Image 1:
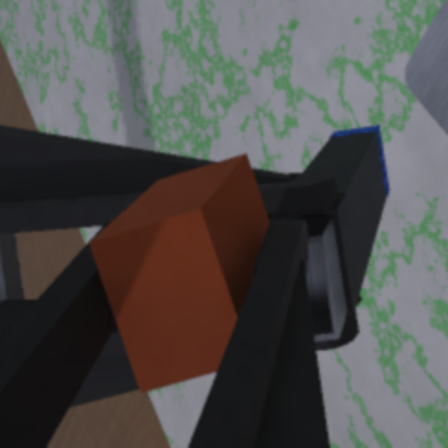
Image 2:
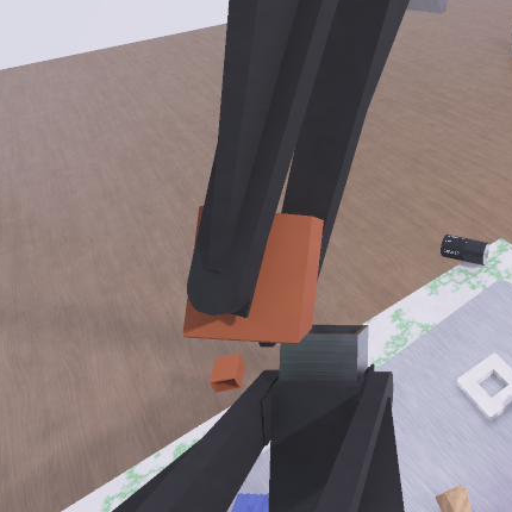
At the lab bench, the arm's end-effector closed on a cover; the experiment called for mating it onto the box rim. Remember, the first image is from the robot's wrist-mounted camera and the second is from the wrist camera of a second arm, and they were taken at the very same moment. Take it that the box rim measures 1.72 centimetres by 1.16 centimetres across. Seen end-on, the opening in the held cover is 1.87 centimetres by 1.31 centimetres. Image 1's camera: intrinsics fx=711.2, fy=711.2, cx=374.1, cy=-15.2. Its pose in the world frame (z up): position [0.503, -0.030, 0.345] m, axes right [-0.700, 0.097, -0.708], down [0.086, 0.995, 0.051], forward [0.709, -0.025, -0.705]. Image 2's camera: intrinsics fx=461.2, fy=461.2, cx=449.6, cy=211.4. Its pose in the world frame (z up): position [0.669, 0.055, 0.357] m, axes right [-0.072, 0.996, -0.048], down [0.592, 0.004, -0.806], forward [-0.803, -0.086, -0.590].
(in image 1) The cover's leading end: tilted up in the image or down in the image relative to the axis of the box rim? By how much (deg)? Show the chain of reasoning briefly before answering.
Leading end at (223, 226)
20 mm back along its center line: (183, 282)
If it were straight, that would be at (179, 272)
The difference has a component of 10.3 px down in the image
At about 7.19 px/mm, that's 10.3 / 7.19 = 1.4 mm
Its rear end leans asin(1.4 / 20) = 4° that way, so its leading end points up in the image
Final answer: Up, 4 degrees
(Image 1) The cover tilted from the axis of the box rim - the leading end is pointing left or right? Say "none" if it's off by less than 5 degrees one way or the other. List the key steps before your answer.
Leading end at (223, 226)
20 mm back along its center line: (183, 282)
If it were straight, that would be at (179, 272)
The difference has a component of 4.7 px right
At about 6.93 px/mm, that's 4.7 / 6.93 = 0.7 mm
Its rear end leans asin(0.7 / 20) = 2° that way, so its leading end points left
Final answer: none
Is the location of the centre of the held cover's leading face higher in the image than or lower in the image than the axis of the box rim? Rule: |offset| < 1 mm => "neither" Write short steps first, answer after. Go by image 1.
Leading end at (223, 226), box rim at (297, 291)
Gap along the axis ≈ 1.0 mm
Pushed straight on, it lands at (224, 224)
Its miss has a component of 64.1 px up in the image
Scale that way ≈ 5.97 px/mm
Offset = 64.1 / 5.97 = 10.7 mm
Final answer: Higher
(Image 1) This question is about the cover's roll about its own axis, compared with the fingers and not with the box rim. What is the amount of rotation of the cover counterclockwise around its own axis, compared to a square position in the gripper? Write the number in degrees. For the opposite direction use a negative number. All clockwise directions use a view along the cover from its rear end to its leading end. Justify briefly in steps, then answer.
Across its leading end, its midline runs from (202, 166) to (243, 286)
Square in the fingers, that would run from (222, 163) to (224, 289)
So it's rolled about 18° counterclockwise
Final answer: 18
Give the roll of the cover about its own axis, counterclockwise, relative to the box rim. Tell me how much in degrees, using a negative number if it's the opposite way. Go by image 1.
9
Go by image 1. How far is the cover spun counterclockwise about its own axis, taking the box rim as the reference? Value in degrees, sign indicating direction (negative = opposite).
9
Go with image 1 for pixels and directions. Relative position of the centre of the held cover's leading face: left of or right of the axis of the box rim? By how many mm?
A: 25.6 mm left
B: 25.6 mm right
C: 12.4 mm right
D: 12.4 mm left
D
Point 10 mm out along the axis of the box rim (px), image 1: (283, 318)
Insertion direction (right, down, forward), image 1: [0.10, 0.02, 1.00]
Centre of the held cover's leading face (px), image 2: (253, 333)
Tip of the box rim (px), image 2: (326, 329)
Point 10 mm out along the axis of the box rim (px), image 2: (327, 286)
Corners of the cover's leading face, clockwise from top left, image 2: (182, 337), (213, 323), (311, 329), (298, 344)
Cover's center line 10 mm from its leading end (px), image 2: (258, 285)
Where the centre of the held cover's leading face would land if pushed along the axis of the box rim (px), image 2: (252, 338)
